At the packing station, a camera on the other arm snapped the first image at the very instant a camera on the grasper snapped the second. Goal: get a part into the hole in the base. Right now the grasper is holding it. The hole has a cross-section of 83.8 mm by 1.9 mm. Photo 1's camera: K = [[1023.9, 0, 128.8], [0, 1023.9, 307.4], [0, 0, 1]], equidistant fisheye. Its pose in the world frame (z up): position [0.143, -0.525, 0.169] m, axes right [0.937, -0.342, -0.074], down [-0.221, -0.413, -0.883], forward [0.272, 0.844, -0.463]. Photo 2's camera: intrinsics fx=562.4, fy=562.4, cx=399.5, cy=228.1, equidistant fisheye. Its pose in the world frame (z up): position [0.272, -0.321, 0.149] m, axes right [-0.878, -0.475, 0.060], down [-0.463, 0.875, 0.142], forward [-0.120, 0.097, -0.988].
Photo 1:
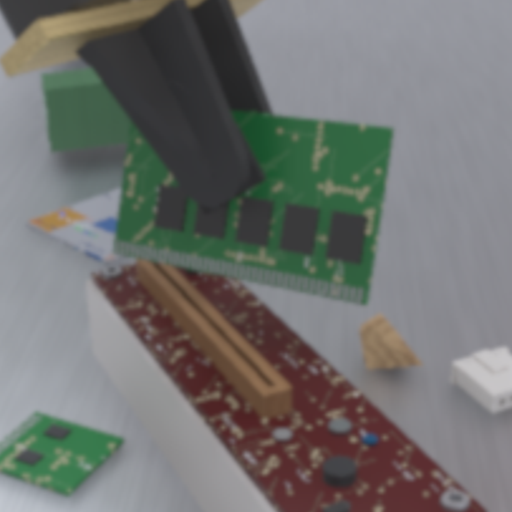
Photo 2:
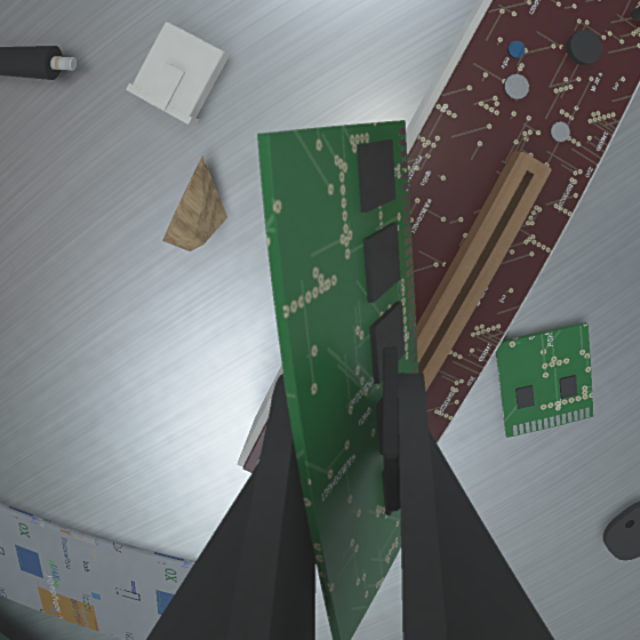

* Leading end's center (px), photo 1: [230, 277]
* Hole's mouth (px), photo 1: [204, 314]
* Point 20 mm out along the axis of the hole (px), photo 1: [201, 249]
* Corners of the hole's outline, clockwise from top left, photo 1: [149, 261], [155, 260], [273, 382], [266, 383]
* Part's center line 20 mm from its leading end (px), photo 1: [241, 205]
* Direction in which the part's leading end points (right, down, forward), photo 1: [-0.13, 0.98, 0.13]
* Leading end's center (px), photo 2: [413, 335]
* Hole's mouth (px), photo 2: [436, 341]
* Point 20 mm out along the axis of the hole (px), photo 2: [449, 377]
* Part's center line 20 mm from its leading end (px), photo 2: [375, 380]
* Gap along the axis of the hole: 11 mm
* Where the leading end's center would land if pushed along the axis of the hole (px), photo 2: [409, 319]
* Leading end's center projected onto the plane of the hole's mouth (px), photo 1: [231, 311]
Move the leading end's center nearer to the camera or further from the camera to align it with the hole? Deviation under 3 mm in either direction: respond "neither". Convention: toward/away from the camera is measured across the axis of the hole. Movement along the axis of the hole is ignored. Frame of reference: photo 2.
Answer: Further
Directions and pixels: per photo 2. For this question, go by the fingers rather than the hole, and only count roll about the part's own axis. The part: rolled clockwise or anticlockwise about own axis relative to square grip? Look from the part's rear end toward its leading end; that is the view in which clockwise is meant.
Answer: Anticlockwise
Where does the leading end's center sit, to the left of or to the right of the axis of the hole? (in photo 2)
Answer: Left
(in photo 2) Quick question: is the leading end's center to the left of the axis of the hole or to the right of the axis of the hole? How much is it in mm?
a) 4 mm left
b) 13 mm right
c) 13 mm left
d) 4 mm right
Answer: a
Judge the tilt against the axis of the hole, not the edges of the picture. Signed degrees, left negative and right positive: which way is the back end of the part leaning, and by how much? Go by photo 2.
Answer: -23°
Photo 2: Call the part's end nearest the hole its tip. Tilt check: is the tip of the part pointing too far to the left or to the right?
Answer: right
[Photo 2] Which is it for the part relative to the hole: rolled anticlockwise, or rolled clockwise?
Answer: Anticlockwise
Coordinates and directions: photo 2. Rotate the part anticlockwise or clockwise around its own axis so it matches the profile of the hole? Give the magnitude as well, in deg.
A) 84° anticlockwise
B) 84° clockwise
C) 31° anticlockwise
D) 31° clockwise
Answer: D
